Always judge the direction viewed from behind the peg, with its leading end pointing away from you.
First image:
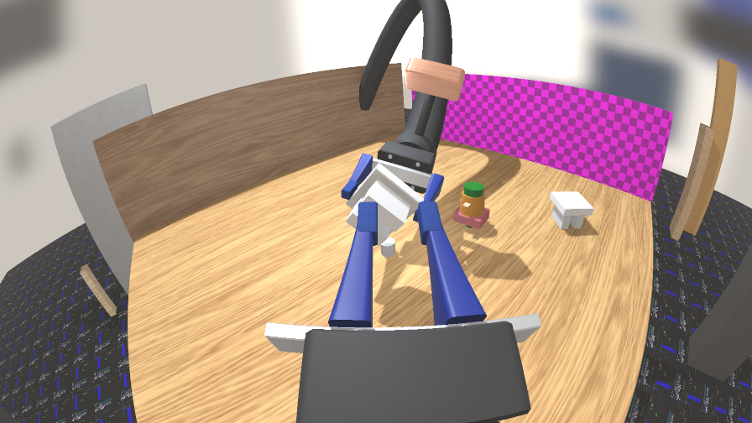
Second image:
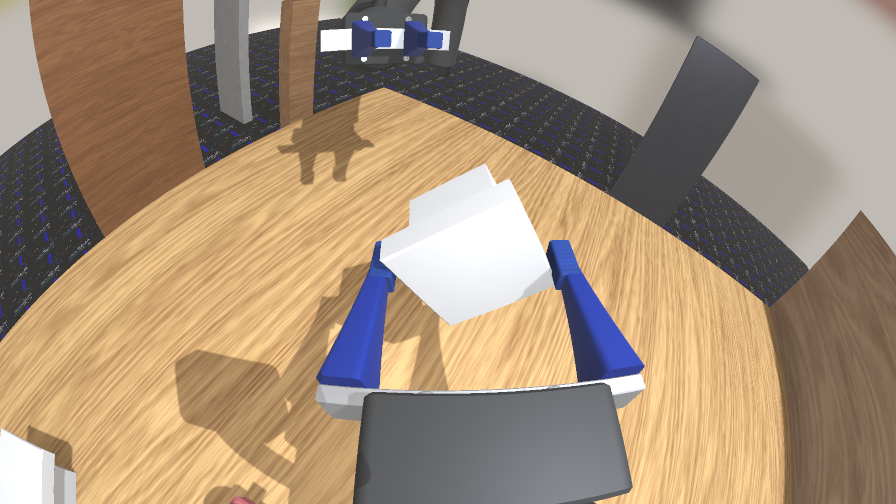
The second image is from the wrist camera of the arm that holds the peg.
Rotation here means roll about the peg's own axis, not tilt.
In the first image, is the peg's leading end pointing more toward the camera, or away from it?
Toward
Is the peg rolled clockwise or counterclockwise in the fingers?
Counterclockwise
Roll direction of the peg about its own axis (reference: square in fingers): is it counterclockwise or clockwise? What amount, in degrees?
Counterclockwise, 28°
